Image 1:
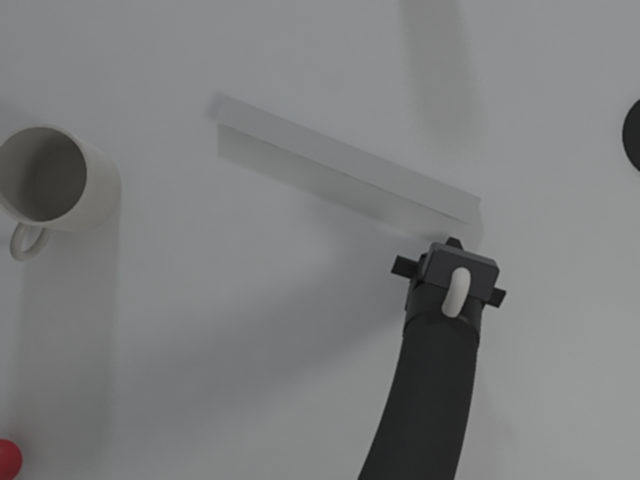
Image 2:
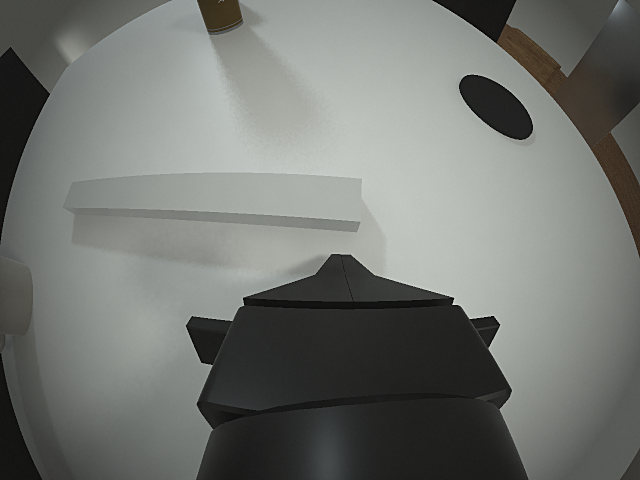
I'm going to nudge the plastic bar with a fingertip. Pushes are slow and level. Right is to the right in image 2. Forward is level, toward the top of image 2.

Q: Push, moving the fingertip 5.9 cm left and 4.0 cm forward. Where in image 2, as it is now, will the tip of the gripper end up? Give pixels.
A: [241, 194]

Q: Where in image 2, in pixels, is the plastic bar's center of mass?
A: [164, 196]

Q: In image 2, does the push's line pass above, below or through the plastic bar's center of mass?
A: Above it

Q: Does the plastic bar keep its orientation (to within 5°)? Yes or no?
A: No
